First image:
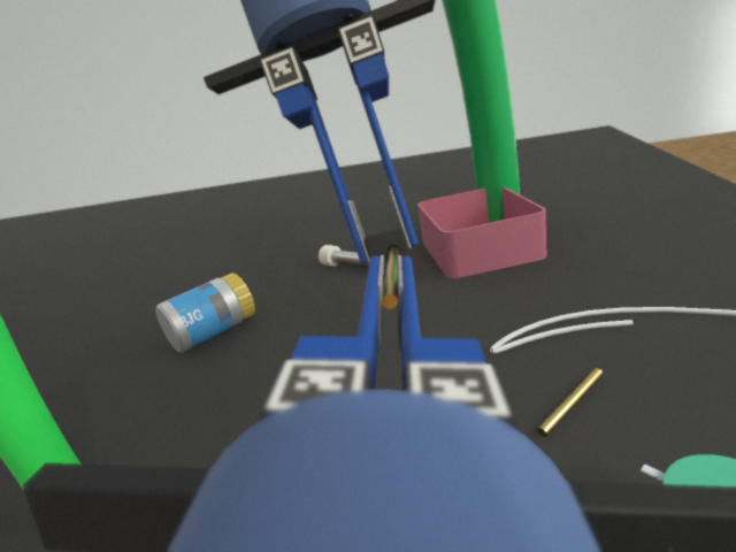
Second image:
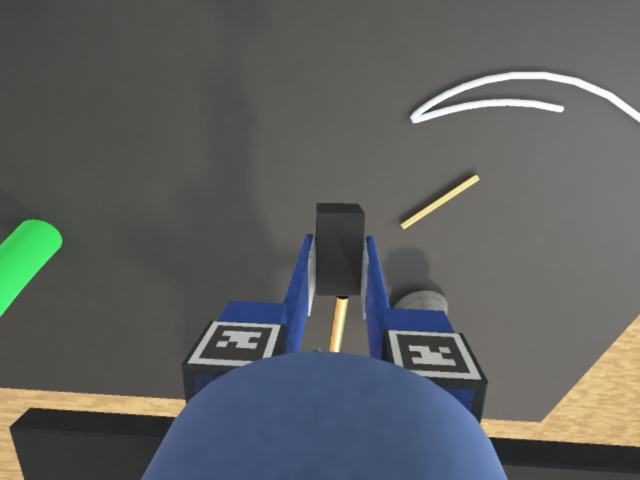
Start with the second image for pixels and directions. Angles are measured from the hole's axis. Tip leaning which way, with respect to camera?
Toward the camera.
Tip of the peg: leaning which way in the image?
Right
